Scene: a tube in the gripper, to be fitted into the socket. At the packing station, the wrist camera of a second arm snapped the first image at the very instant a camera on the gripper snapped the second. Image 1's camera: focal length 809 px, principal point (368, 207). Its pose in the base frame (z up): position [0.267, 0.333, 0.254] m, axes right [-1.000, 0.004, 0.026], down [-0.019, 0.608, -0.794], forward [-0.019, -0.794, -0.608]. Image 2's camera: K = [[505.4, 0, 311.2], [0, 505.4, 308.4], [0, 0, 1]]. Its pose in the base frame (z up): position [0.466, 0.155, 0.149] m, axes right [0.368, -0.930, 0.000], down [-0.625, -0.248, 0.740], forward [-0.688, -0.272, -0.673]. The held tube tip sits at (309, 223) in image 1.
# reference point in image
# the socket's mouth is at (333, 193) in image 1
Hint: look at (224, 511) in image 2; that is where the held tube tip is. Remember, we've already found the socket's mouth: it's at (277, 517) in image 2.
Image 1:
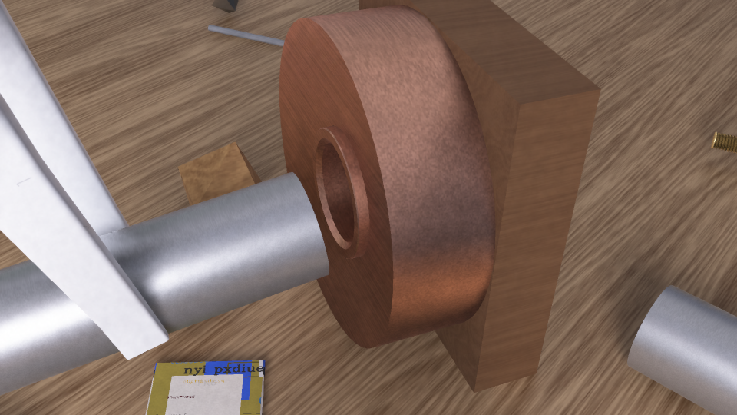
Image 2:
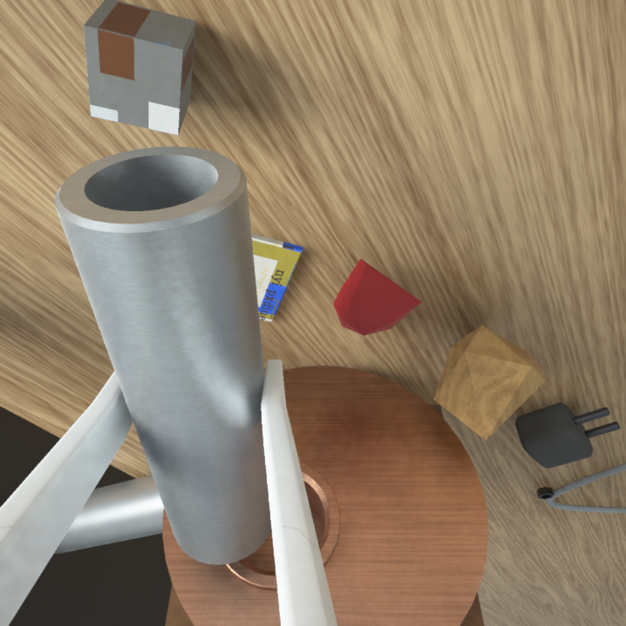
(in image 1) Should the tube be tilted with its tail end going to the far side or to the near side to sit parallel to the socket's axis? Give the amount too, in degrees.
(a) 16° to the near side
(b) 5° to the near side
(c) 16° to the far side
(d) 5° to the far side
b

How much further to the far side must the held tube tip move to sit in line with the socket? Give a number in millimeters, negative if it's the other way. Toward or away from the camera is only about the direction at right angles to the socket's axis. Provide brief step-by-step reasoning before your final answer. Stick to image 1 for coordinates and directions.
Image 1: tip at (309, 223), socket at (333, 193)
Image 2: tip at (224, 511), socket at (277, 517)
Let g be the gap along the axis, d the offset away from image 1's camera, and s the offset downward in image 1
s ≈ 8.5 mm
In image 1 it looks 10.5 mm out along the axis: 0.96 g + 0.27 d = 10.5
In image 2 it looks -18.3 mm across the axis (right is positive): 0.88 d - 0.48 s = -18.3
Solving: g = 15.5 mm, d = -16.2 mm
Final answer: +16.2

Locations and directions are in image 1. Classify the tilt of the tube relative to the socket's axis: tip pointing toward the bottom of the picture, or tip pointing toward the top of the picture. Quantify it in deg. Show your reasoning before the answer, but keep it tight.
Tip at (309, 223)
50 mm back along its center line: (167, 273)
If it were straight, that would be at (162, 256)
The difference has a component of 17.9 px toward the bottom of the picture
At about 3.05 px/mm, that's 17.9 / 3.05 = 5.9 mm
Its tail end leans asin(5.9 / 50) = 7° that way, so its tip points toward the top of the picture
Final answer: up, 7°
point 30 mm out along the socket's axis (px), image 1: (254, 210)
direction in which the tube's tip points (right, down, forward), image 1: [0.92, -0.32, 0.22]
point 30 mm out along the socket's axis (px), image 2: (272, 485)
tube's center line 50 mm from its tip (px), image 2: (206, 425)
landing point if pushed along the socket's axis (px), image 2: (230, 527)
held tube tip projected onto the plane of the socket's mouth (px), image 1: (351, 214)

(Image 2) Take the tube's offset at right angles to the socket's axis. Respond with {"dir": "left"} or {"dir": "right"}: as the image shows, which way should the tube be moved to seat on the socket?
{"dir": "right"}

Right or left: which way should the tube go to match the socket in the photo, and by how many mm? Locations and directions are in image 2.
Right, 18.2 mm
